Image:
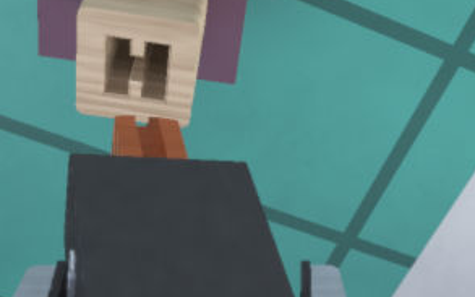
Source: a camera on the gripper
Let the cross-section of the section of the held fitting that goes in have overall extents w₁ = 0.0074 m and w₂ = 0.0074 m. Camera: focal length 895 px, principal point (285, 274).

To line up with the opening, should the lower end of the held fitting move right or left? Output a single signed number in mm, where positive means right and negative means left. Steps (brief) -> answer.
Tip at (140, 131), opening at (135, 70)
Gap along the axis ≈ 14.9 mm
Pushed straight in, it lands at (153, 74)
Its miss has a component of 18.8 px right
Scale that way ≈ 7.54 px/mm
Offset = 18.8 / 7.54 = 2.5 mm
=> -2.5
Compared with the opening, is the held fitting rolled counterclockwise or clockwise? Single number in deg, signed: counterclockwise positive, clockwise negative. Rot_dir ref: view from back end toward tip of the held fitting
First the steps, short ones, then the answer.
Across its tip, its midline runs from (122, 130) to (157, 132)
Matched to the opening, that would run from (122, 130) to (157, 131)
So it's rolled about 2° clockwise
=> -2
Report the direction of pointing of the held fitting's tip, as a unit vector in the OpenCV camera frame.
[-0.23, -0.64, 0.73]
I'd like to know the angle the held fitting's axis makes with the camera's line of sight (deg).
32°
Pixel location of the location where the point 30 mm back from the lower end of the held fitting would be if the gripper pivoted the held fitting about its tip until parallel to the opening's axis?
(102, 291)
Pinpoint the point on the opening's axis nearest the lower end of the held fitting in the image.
(120, 127)
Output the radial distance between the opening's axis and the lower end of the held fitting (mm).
2.5 mm
